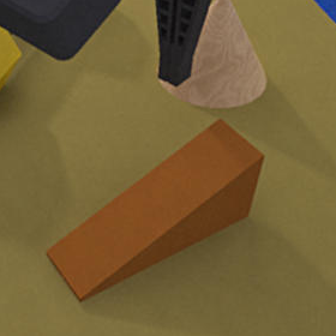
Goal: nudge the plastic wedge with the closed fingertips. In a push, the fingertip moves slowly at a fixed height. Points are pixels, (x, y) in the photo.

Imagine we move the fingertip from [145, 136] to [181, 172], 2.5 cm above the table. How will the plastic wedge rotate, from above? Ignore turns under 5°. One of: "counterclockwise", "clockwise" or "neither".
clockwise
